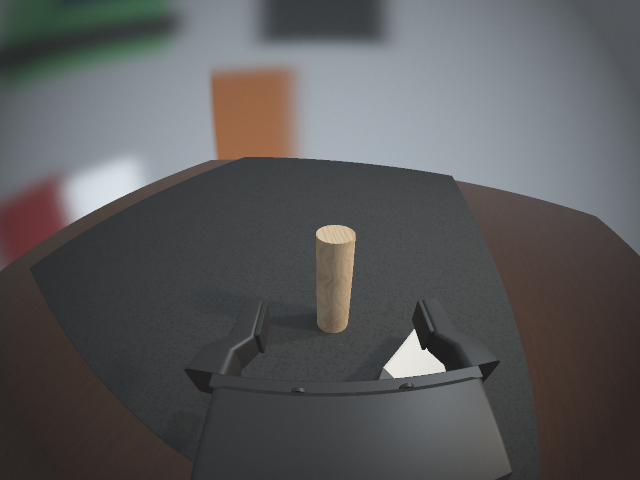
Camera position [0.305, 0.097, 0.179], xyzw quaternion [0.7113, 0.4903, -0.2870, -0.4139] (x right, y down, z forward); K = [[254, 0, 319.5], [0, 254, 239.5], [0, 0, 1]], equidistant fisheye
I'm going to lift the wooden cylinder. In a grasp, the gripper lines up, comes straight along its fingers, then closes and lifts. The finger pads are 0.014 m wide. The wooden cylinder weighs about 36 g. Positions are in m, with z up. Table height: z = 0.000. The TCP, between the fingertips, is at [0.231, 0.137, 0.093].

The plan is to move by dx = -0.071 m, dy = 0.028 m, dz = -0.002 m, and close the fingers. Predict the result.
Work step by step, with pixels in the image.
Open fingertips: [287, 237] and [383, 238]
Their height above the table: 0.091 m
Way in: clear.
The fingers overlap it by 0.012 m from their tips.
Width at the pads: 0.027 m
Once gripped, the pads press on it about 15° from head-on.
Weight: about 36 g
Center of mass: [334, 283]
The pads can hold that.
Answer: It's held firmly, and lifts cleanly.
